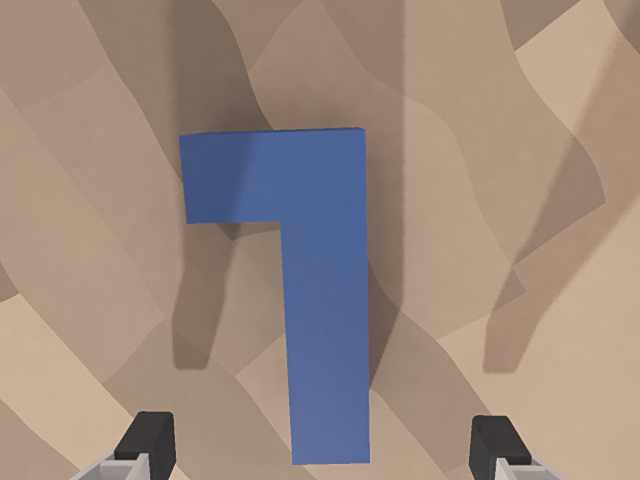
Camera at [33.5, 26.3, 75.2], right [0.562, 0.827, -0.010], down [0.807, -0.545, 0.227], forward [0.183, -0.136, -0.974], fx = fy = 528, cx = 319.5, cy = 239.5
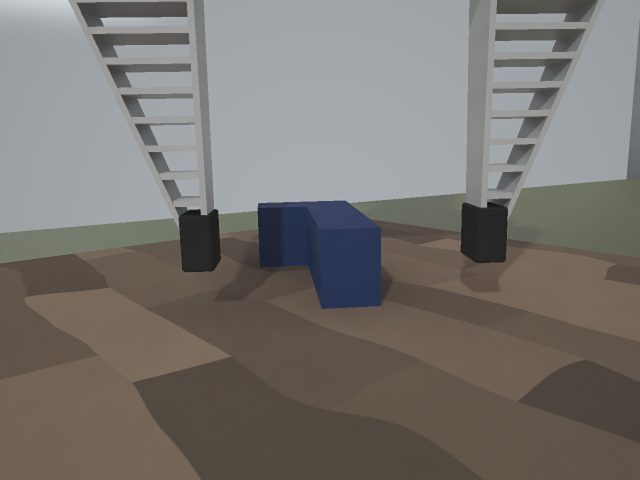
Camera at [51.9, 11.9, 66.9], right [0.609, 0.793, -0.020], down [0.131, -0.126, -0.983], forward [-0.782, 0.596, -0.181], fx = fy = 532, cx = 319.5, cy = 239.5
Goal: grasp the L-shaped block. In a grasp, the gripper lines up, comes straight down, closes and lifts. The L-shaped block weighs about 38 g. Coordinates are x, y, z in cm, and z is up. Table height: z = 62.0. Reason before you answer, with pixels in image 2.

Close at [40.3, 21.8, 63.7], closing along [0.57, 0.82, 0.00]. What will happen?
Open fingertips: [221, 259] and [475, 251]
Their height above the table: 1.7 cm
Way in: clear.
The fingers overlap it by 0.7 cm from their tips.
Width at the pads: 1.7 cm
Once gripped, the pads press on it head-on.
Weight: about 38 g
Center of mass: [323, 242], 4.3 cm horizontally from the middle of where it's gripped
The pads can hold that.
Answer: It's held firmly, and lifts cleanly.
